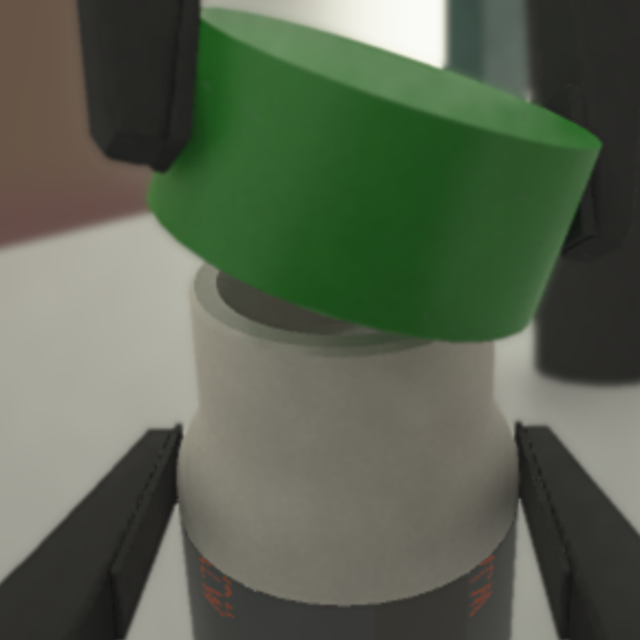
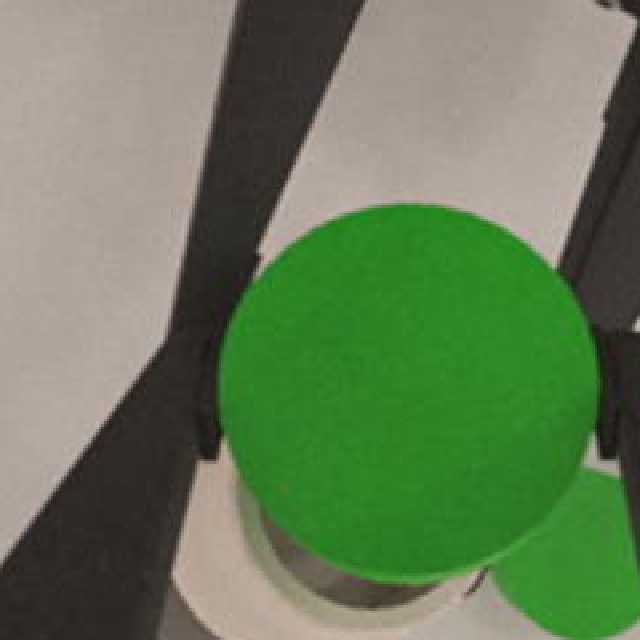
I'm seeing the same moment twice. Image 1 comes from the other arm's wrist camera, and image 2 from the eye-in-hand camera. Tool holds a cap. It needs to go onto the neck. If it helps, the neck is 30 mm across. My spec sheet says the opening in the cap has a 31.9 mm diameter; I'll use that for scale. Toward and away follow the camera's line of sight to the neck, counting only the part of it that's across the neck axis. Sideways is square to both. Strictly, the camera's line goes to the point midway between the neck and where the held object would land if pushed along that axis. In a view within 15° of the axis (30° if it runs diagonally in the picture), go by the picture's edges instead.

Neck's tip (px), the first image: (343,273)
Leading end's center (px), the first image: (342,250)
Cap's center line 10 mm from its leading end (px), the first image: (377,143)
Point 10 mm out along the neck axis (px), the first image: (340,177)
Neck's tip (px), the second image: (371,492)
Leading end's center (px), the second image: (411,414)
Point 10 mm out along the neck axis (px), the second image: (402,480)
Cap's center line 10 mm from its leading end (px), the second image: (410,396)
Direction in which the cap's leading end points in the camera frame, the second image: [-0.02, 0.19, 0.98]
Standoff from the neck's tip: 6.1 mm
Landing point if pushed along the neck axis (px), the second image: (392,423)
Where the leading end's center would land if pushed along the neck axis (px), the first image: (343,311)
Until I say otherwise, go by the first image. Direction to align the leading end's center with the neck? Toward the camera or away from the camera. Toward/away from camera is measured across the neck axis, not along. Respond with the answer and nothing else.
Away
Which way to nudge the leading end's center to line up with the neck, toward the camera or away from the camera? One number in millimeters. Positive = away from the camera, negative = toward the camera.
7.9
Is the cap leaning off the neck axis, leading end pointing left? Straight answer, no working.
Yes
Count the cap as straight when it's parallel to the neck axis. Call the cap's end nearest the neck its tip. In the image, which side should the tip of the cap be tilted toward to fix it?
Right
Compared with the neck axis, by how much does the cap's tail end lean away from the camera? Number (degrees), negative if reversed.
6.7
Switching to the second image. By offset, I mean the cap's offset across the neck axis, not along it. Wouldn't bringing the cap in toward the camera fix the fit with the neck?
Yes
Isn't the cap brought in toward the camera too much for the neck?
No
